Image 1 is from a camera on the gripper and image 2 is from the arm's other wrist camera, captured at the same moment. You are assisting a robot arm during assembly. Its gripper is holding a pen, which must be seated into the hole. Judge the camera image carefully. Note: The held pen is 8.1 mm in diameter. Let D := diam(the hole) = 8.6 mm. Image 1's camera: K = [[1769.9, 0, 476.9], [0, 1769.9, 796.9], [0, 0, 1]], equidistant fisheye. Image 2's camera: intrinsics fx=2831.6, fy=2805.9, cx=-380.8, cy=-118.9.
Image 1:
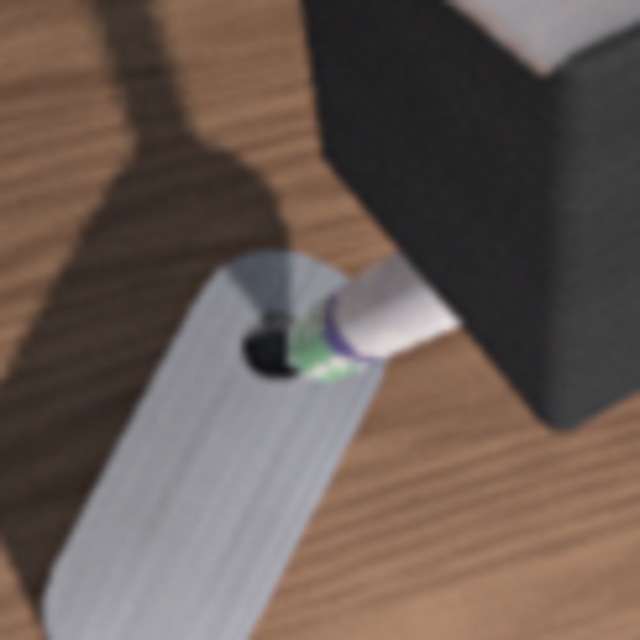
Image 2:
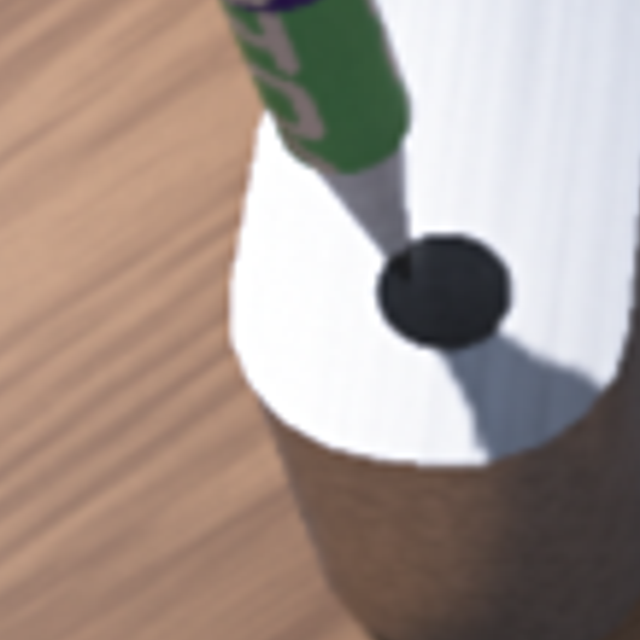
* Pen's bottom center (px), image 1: (292, 361)
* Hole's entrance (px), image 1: (277, 346)
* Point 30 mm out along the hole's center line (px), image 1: (315, 294)
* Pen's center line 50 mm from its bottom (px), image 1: (396, 303)
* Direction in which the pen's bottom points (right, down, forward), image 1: [-0.29, -0.13, 0.95]
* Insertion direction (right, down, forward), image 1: [-0.24, -0.07, 0.97]
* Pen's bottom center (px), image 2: (405, 275)
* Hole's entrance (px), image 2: (443, 290)
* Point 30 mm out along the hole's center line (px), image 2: (383, 39)
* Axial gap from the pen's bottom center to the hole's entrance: 0.2 mm
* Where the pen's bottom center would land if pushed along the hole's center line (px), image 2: (405, 276)
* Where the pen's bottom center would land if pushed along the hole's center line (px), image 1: (291, 361)

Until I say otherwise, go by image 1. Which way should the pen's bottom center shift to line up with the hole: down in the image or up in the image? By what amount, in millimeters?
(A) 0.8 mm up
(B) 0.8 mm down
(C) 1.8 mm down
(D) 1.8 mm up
D

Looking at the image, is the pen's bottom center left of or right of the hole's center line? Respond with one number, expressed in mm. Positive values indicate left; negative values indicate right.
-1.8

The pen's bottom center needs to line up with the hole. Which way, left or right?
Left

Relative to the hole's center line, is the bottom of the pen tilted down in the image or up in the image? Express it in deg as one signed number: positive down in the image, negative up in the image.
-3.6

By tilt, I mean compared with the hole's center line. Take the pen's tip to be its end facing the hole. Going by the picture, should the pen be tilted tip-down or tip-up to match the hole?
tip-down

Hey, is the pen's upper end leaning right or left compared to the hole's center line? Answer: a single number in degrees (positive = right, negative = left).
3.0
